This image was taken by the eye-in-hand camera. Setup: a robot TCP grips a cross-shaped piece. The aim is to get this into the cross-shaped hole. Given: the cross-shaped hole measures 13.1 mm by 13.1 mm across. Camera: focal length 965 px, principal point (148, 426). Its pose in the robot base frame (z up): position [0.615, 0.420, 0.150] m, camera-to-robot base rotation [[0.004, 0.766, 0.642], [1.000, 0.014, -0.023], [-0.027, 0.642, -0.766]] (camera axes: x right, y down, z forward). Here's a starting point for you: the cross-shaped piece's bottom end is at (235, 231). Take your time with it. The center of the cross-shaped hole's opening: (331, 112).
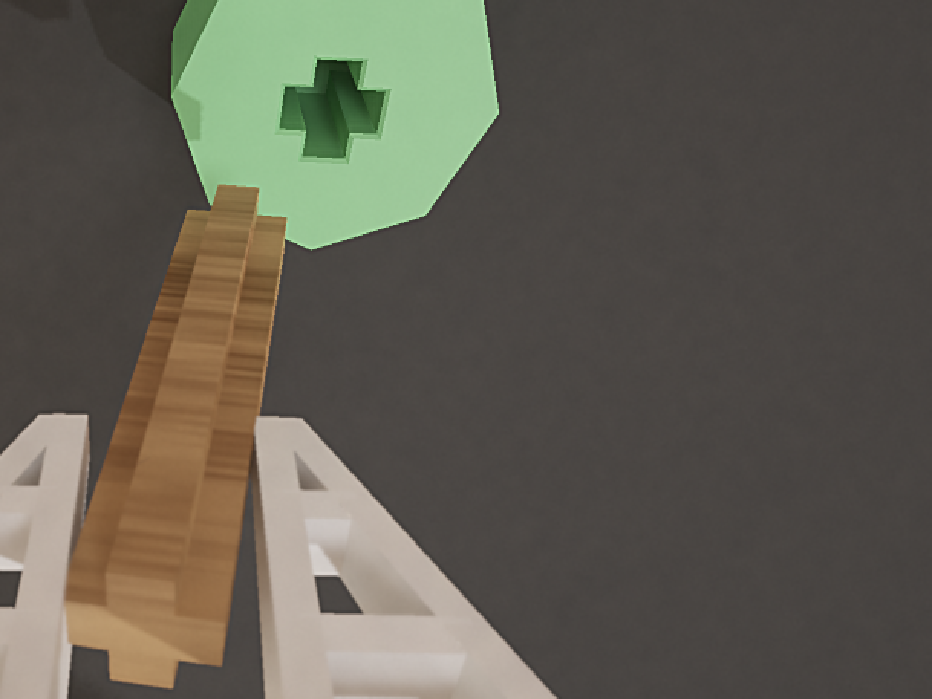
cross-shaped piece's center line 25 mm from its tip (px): (209, 342)
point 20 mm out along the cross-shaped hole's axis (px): (352, 180)
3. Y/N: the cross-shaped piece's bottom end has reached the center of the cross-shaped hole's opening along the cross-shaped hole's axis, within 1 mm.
no
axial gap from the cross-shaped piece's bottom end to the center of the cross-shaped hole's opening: 16 mm
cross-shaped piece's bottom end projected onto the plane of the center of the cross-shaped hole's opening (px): (231, 175)
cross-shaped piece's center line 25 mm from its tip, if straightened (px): (246, 347)
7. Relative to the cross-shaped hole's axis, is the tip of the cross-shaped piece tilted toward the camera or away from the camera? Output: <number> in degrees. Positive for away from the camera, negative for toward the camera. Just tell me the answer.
+3
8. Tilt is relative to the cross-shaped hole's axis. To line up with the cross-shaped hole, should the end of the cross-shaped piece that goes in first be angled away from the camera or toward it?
toward
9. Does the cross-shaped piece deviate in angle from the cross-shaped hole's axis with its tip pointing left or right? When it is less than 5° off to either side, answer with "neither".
right
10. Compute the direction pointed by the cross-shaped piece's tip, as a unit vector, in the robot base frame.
[0.02, 0.15, -0.99]
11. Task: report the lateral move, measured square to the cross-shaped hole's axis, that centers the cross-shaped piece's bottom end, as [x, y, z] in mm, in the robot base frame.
[-9.0, 12.7, 0.0]
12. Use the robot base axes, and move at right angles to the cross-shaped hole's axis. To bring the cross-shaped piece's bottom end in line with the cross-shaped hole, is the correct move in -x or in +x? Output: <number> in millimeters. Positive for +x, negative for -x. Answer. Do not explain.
-9
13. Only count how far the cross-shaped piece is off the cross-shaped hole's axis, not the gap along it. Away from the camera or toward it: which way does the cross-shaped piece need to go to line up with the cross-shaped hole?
toward
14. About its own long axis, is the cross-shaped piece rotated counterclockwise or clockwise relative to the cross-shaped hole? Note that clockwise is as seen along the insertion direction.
counterclockwise
